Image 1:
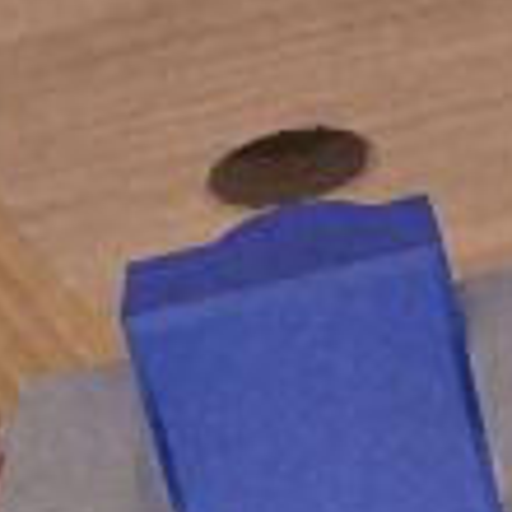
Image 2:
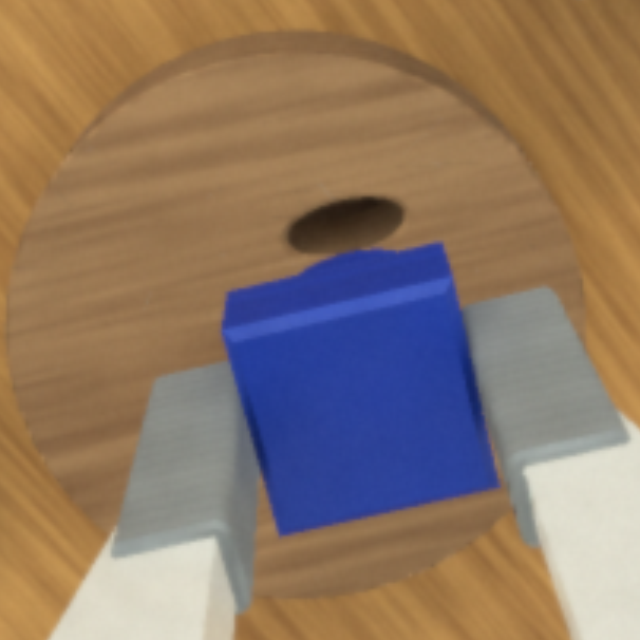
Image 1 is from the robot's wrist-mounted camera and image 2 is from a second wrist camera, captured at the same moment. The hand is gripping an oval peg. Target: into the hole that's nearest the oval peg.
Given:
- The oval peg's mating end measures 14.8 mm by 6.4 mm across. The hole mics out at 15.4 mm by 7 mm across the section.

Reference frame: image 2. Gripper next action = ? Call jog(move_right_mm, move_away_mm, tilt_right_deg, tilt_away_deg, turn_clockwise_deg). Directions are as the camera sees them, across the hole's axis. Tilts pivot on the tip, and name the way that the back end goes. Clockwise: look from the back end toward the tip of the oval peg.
jog(0.0, 0.0, 0, 0, 0)

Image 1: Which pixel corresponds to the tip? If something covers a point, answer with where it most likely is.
(296, 238)

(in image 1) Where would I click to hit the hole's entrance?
(289, 170)

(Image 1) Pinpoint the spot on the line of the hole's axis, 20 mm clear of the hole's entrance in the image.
(295, 236)

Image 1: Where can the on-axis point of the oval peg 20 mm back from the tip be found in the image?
(306, 322)

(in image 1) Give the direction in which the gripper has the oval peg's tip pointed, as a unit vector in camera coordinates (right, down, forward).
[-0.02, -0.34, 0.94]

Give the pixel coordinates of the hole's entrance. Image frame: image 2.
(345, 228)

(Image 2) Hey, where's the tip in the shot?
(351, 276)

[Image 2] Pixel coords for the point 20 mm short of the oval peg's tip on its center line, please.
(356, 335)

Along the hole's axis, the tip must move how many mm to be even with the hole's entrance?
20.7 mm

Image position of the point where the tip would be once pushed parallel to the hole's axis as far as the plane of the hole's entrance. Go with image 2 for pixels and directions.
(345, 228)

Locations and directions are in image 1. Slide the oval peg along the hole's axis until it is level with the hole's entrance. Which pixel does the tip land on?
(289, 170)
